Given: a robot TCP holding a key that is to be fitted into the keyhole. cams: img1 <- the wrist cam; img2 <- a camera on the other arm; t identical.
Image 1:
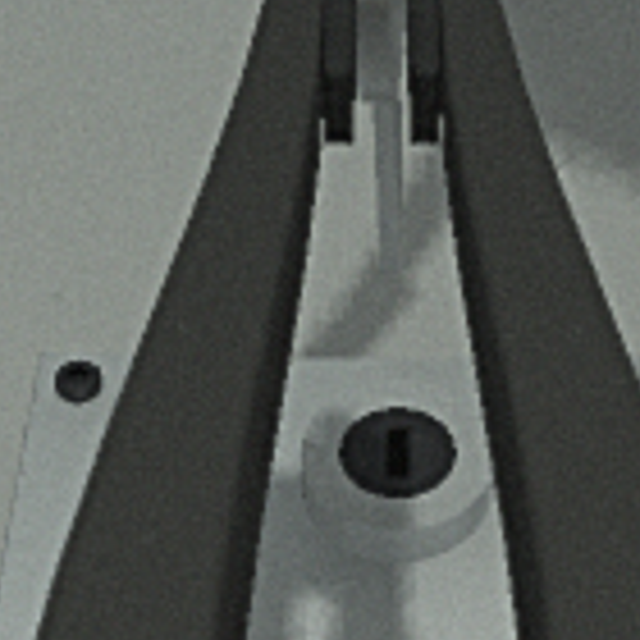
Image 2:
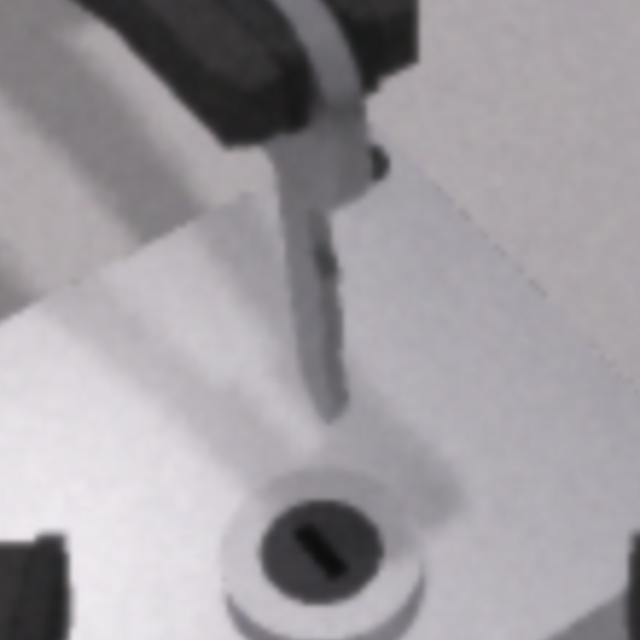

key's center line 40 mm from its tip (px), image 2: (289, 57)
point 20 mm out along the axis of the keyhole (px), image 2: (310, 437)
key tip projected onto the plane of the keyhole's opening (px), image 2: (341, 568)

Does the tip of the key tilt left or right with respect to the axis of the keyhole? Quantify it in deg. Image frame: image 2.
right, 1°

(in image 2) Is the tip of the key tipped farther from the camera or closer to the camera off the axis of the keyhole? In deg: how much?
closer, 5°

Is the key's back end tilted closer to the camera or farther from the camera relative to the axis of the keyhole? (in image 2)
farther
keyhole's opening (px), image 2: (321, 551)

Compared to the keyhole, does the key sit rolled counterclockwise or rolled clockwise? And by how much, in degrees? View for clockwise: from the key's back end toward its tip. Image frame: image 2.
clockwise, 5°
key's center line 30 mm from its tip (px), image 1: (385, 47)
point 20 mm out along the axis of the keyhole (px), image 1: (398, 331)
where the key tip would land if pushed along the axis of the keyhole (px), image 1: (392, 432)
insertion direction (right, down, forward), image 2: [0.04, 0.57, 0.82]

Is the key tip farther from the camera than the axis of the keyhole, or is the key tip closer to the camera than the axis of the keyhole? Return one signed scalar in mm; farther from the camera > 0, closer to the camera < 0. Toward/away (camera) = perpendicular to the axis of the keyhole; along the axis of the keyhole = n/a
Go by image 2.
-2.1
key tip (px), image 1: (393, 266)
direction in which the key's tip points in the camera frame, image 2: [0.07, 0.64, 0.77]
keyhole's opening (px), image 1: (397, 452)
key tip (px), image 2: (329, 412)
